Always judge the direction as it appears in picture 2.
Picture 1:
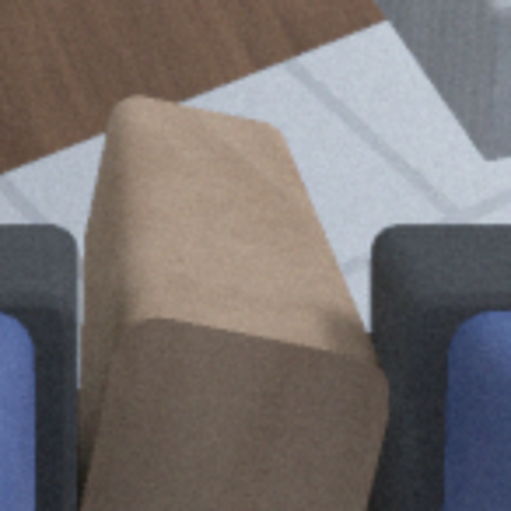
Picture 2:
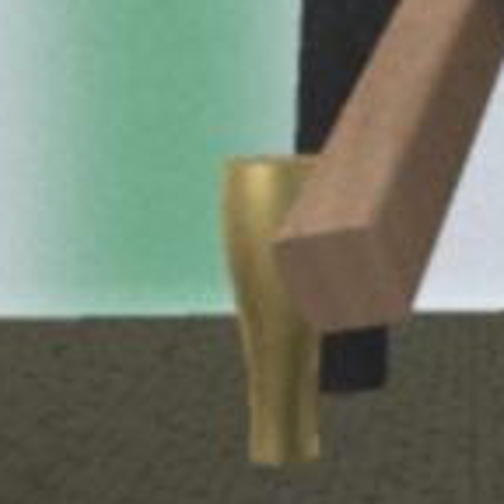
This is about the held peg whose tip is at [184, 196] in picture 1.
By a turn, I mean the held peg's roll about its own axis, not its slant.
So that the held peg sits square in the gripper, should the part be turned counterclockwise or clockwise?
clockwise
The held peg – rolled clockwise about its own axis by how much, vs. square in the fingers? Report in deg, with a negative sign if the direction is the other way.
-12
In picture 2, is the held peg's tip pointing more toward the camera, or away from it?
toward
